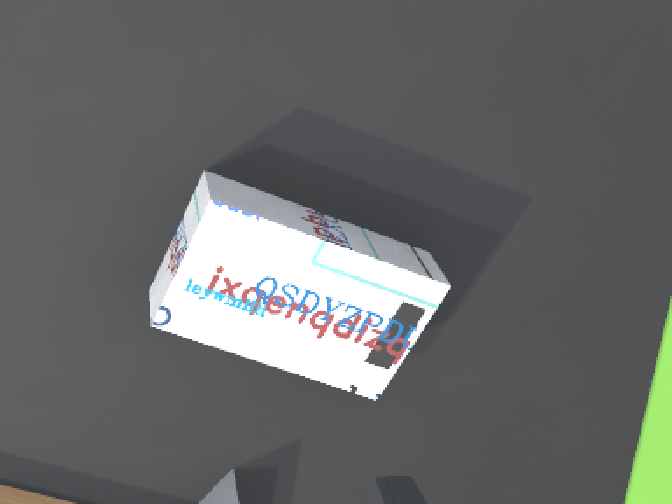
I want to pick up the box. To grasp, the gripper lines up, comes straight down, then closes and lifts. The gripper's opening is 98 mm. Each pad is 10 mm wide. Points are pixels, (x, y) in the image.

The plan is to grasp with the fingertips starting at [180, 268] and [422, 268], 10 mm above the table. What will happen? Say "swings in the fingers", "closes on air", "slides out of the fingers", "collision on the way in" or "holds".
collision on the way in
